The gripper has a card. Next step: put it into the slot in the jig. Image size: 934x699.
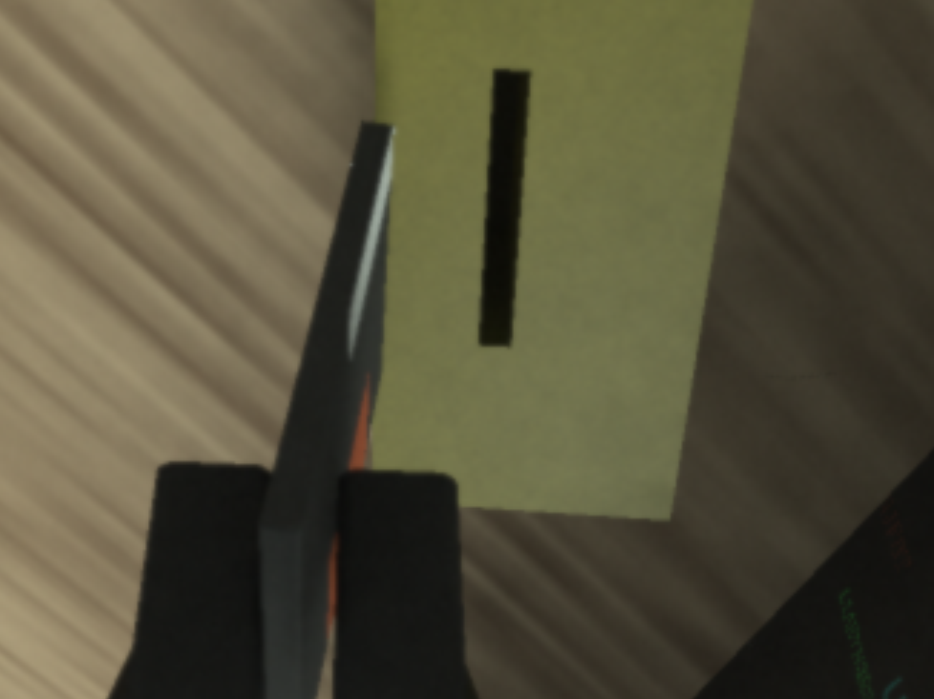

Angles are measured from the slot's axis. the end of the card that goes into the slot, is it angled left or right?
right
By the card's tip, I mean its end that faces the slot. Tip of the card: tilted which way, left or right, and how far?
6° to the right
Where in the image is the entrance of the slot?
(502, 216)
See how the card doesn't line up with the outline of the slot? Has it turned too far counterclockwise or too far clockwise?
clockwise
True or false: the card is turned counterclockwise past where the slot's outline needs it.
False
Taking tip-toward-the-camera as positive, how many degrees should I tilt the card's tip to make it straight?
-4 degrees
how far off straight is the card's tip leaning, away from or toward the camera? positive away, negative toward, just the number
-4°
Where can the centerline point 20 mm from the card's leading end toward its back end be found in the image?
(321, 485)
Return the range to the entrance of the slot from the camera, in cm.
11.0 cm
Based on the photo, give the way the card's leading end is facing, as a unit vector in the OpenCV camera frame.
[0.22, -0.59, 0.78]
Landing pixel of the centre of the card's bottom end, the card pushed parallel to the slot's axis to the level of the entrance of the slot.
(373, 243)
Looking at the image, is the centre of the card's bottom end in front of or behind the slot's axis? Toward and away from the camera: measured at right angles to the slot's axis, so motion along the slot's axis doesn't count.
behind
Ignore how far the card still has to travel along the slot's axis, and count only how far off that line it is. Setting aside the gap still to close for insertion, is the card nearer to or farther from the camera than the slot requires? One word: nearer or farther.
farther
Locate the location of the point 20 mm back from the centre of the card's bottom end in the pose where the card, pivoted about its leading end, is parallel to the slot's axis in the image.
(354, 474)
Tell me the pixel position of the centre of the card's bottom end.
(372, 253)
